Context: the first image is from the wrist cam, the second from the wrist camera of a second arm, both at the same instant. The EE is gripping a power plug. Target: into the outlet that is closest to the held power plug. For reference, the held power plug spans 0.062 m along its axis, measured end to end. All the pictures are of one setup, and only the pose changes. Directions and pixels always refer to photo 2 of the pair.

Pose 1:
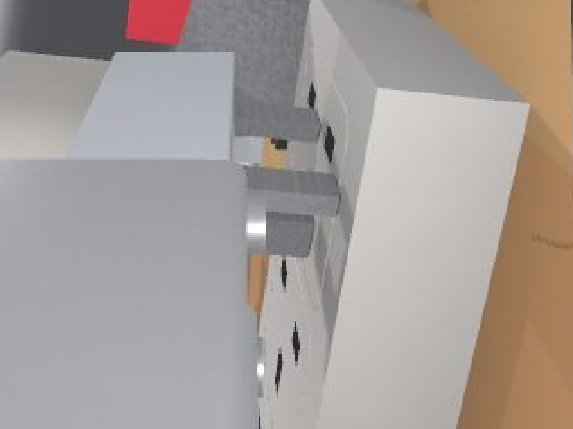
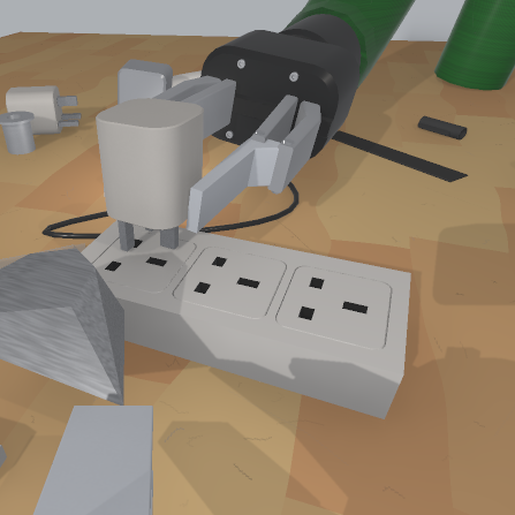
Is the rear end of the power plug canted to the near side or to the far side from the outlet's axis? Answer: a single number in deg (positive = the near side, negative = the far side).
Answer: 0
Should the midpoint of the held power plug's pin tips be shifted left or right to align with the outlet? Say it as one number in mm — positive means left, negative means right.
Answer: +7
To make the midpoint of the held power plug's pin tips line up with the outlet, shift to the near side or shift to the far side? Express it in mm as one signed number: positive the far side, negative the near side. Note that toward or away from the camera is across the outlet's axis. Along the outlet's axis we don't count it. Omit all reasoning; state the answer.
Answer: -12
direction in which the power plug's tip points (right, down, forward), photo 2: [0.03, 0.78, 0.62]
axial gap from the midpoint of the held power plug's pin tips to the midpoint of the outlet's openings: 1 mm

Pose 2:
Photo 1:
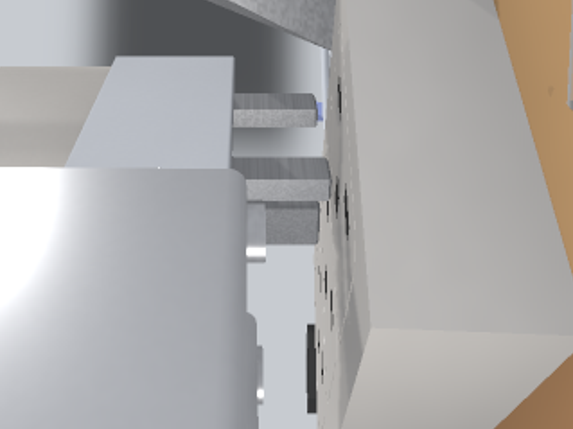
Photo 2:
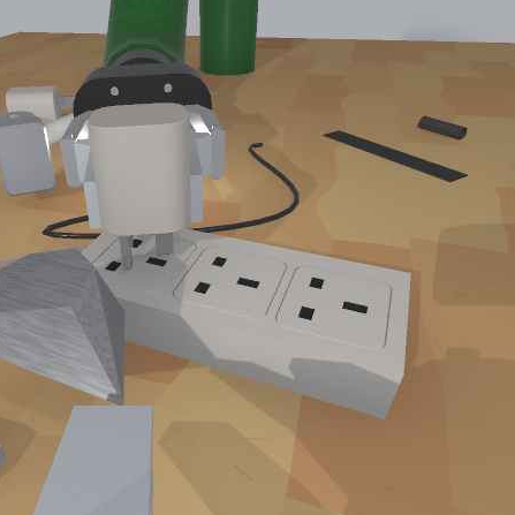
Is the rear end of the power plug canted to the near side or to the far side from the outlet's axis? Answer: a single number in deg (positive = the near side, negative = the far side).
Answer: -4
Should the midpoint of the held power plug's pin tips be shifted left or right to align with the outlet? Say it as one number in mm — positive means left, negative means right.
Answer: +3
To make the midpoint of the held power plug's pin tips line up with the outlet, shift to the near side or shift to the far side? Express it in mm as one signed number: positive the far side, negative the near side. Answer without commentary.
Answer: +2
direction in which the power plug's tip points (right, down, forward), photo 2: [0.05, 0.82, 0.57]
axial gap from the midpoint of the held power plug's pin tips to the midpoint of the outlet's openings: 3 mm

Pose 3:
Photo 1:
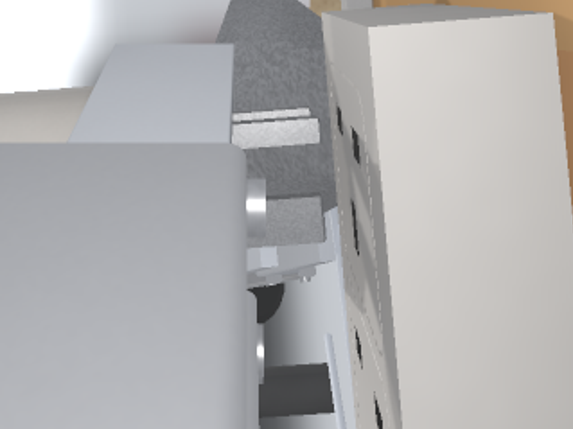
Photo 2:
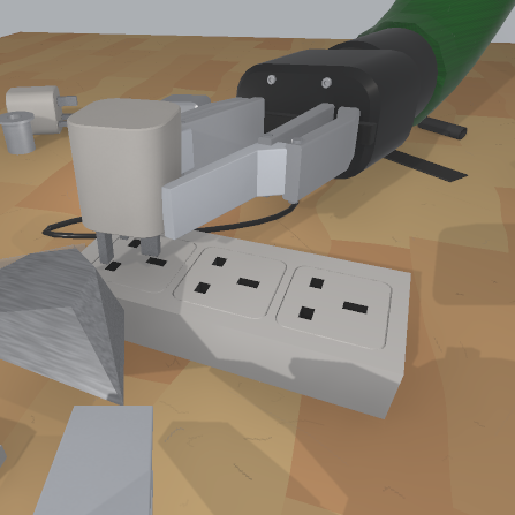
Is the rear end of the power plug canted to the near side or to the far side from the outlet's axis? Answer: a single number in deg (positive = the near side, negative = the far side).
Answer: 0
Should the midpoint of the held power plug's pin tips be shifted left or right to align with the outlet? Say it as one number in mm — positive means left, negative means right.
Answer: -3
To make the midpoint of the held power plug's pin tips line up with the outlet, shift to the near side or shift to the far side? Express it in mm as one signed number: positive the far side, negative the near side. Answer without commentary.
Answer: +2
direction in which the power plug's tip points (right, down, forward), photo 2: [0.03, 0.78, 0.62]
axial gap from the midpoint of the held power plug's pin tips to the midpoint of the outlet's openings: 5 mm
